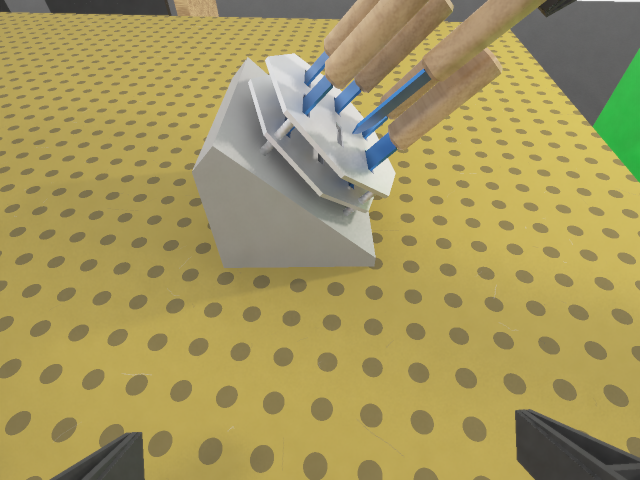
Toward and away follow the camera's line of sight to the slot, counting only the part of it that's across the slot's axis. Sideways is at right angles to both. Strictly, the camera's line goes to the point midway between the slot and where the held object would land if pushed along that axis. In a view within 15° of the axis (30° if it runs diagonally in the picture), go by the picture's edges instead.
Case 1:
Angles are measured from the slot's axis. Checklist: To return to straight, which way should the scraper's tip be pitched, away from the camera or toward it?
The tip should be pitched 6° toward the camera.
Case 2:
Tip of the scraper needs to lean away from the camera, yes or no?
No
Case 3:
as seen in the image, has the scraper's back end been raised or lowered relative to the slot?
it's been lowered.
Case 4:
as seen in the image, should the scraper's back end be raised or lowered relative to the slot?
it should be raised.
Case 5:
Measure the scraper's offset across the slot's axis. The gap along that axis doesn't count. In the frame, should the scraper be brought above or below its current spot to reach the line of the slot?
Above
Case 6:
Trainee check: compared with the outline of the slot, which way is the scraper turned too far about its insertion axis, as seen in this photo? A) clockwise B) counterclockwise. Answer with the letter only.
A
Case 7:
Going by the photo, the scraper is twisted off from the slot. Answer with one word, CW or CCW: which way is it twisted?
CW
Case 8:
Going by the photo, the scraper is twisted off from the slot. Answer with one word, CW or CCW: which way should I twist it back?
CCW
